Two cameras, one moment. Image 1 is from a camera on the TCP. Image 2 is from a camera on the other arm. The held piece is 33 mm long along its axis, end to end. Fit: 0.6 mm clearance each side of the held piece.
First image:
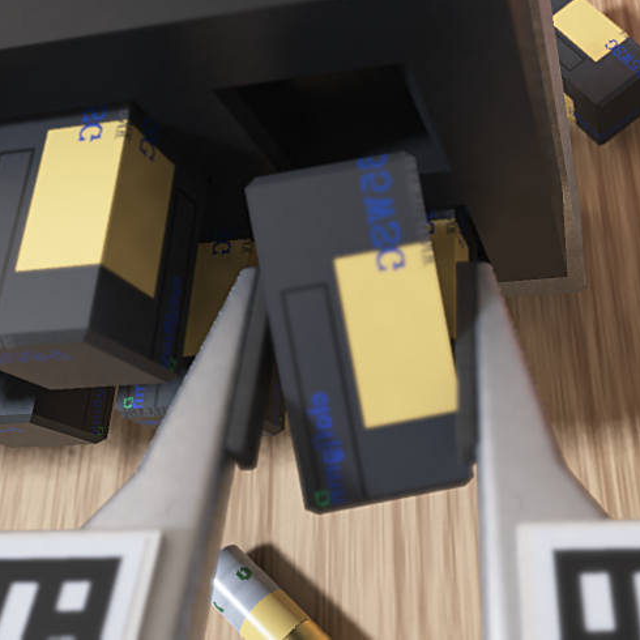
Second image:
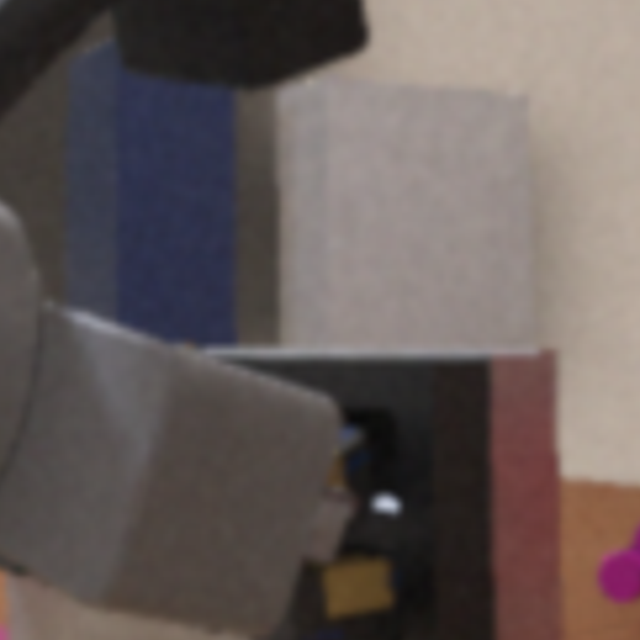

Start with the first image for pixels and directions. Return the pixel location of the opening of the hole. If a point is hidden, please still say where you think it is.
(341, 133)

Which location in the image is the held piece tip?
(338, 176)

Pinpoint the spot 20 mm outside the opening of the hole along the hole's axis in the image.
(329, 305)

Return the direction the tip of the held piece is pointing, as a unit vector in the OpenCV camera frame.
[-0.18, -0.98, 0.00]

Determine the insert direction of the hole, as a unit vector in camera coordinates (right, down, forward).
[0.00, -0.92, 0.38]

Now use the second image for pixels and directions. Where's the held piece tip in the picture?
(342, 457)

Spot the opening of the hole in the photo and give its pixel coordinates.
(362, 456)

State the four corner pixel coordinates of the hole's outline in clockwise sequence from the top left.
(334, 412), (390, 415), (392, 502), (336, 495)

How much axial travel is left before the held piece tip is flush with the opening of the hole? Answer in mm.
5.4 mm

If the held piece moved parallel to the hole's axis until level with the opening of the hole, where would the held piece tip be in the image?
(362, 456)

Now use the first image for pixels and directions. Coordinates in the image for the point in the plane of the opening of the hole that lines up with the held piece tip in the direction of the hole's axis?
(341, 132)

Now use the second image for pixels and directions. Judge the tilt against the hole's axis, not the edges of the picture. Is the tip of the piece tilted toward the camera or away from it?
away

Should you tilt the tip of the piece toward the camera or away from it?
toward

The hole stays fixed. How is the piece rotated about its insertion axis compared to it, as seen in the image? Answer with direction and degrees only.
clockwise 12 degrees

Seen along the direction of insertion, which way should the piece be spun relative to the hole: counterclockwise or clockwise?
It should be spun counterclockwise.

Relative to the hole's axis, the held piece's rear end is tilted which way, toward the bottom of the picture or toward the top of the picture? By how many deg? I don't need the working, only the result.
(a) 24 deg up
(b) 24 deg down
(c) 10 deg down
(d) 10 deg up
b

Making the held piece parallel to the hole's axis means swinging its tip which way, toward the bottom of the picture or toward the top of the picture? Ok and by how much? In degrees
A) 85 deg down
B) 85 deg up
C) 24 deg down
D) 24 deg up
C

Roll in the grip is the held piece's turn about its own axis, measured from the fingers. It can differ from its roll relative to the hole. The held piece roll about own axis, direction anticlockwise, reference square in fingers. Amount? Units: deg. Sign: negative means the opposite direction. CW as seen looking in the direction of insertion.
-3
